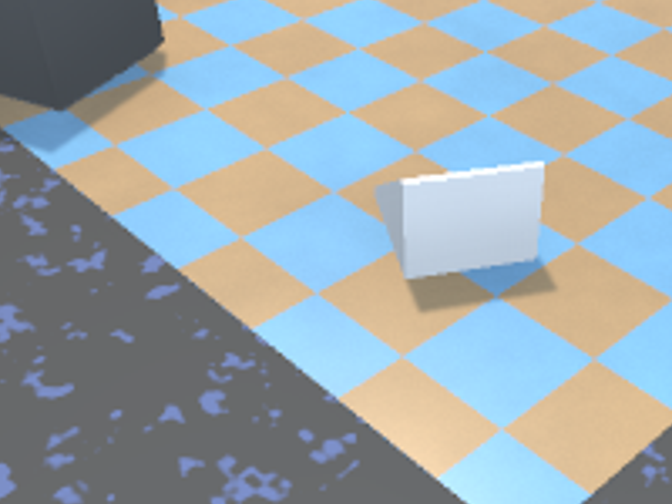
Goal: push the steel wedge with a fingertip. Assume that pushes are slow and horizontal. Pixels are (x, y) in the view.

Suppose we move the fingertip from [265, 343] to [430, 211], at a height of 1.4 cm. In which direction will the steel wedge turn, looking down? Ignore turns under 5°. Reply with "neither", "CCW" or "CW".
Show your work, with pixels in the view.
In the view, it goes mostly right.
The center of mass is at [458, 206]. Projected to the push's height, it's at [458, 190].
The push's line passes through the center of mass.
Pushing right, through the center of mass, slides it with almost no turn.
Answer: neither
